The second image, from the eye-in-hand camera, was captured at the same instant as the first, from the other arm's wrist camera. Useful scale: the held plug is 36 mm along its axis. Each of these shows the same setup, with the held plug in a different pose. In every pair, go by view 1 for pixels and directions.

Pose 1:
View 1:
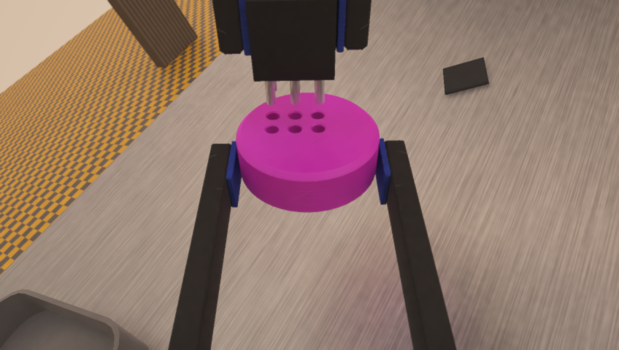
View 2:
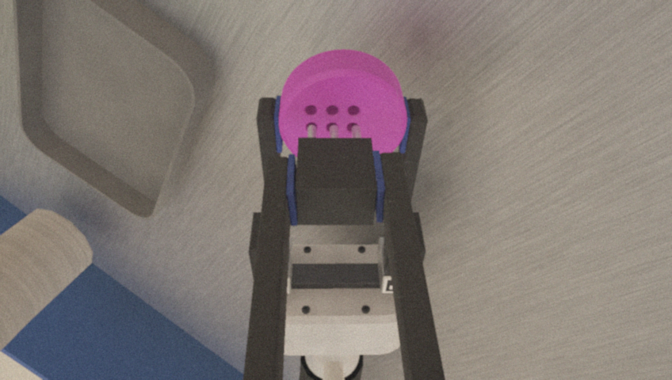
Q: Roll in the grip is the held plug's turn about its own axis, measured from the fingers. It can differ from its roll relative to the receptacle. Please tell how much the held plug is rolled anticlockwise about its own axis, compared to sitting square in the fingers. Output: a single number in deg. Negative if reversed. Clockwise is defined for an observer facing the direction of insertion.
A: -3
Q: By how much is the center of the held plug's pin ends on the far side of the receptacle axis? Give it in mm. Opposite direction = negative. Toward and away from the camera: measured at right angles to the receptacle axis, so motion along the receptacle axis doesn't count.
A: 0.0
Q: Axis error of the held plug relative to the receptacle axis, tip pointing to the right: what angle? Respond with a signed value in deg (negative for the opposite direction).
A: 0
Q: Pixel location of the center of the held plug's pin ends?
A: [295, 95]
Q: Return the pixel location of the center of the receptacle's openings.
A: [295, 121]
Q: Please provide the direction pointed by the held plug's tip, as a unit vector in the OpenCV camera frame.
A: [0.01, 0.74, 0.67]

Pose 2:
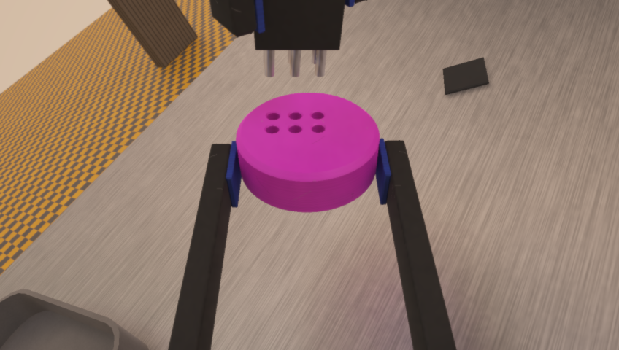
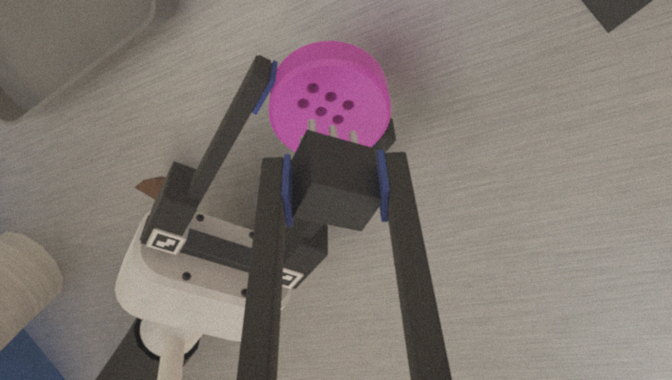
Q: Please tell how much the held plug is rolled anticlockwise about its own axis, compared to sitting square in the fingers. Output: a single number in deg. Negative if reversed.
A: -26
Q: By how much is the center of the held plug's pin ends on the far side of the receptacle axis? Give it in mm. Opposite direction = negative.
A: 0.4
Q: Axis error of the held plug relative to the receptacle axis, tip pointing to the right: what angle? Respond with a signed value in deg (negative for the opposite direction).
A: -4
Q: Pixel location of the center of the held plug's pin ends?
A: [293, 68]
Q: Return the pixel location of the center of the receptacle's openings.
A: [295, 121]
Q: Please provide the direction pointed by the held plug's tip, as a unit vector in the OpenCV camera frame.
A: [-0.06, 0.74, 0.67]

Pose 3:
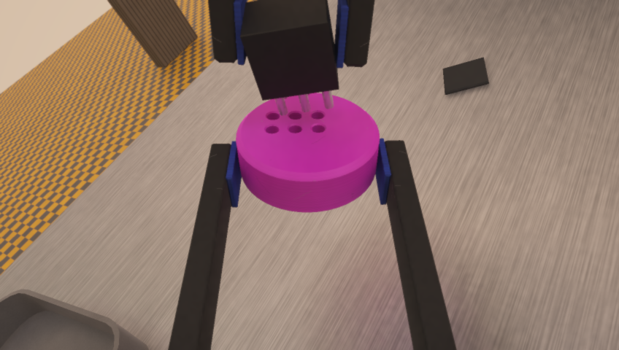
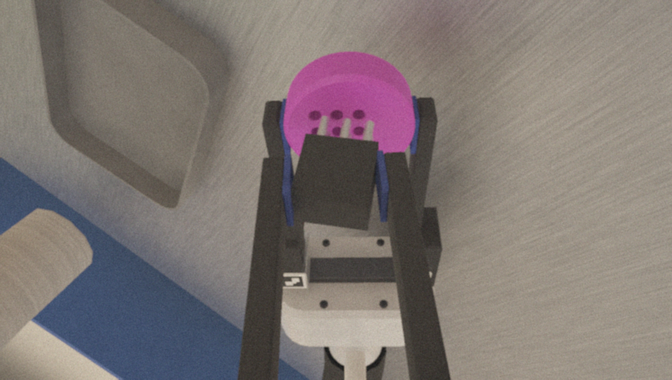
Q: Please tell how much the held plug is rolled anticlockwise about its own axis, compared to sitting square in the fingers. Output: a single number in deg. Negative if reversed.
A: 1
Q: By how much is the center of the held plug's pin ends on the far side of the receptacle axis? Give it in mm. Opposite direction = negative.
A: 3.3
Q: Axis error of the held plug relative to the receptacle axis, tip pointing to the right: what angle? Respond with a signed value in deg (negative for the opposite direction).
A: 10
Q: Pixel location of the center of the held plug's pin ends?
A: [306, 101]
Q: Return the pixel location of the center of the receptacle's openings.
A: [295, 121]
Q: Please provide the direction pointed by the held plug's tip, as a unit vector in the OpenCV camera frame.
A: [0.17, 0.59, 0.79]

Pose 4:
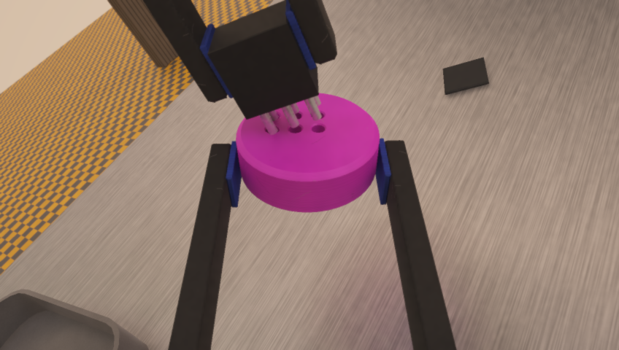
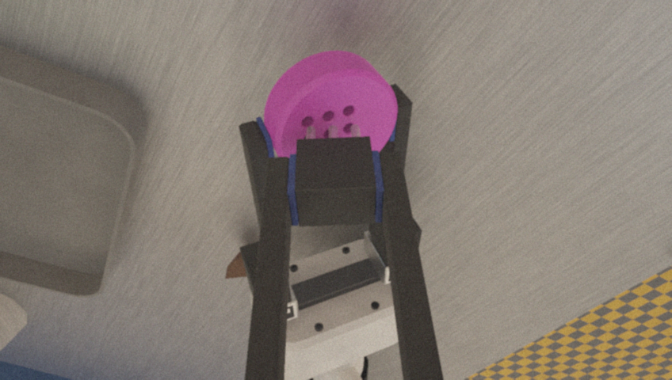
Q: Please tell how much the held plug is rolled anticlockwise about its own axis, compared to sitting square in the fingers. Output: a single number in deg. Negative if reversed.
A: 0
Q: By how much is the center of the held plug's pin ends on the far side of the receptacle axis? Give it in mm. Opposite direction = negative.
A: -2.8
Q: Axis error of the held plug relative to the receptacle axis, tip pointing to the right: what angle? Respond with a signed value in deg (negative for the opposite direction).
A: 21
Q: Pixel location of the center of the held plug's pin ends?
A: [295, 117]
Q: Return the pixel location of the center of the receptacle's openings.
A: [295, 121]
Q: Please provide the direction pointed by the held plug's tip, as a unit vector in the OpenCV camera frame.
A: [0.36, 0.68, 0.63]

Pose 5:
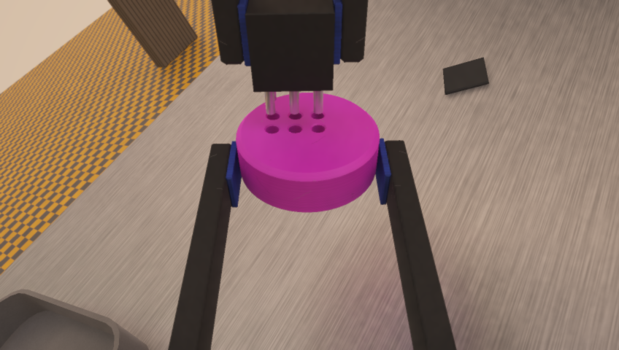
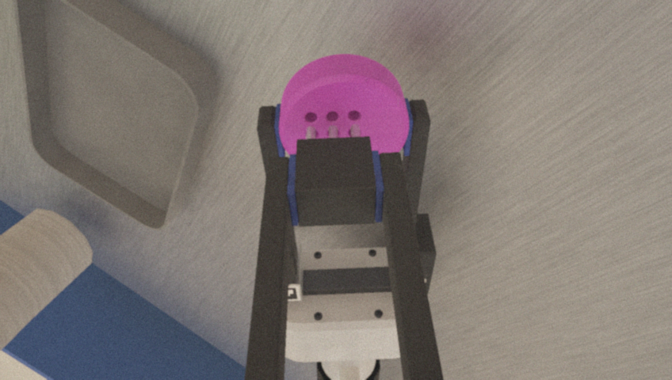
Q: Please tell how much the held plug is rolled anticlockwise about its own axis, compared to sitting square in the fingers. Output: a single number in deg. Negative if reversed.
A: 0
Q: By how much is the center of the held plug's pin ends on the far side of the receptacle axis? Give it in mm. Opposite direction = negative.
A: 0.0
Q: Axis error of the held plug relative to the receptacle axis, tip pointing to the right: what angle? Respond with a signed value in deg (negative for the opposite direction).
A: 0
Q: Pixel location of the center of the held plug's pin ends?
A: [294, 105]
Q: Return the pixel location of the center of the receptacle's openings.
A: [295, 121]
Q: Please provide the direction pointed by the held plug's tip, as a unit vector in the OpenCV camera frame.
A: [0.01, 0.74, 0.67]
